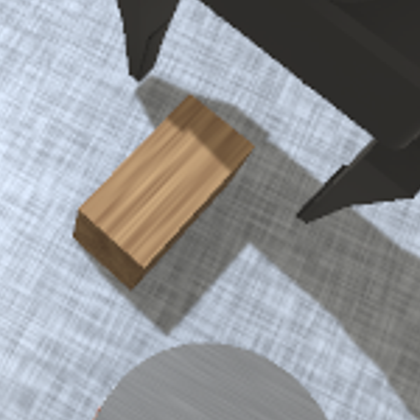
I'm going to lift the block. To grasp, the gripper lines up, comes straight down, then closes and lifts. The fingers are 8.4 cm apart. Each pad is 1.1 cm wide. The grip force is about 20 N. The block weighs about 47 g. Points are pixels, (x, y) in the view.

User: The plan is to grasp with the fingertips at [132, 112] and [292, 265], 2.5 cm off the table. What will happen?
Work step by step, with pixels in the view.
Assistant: Way in: clear.
The fingers overlap it by 1.4 cm from their tips.
Width at the pads: 3.2 cm
Once gripped, the pads press on it about 5° from head-on.
Weight: about 47 g
Center of mass: [160, 193], 1.4 cm horizontally from the middle of where it's gripped
The pads can hold that.
Answer: It's held firmly, and lifts cleanly.
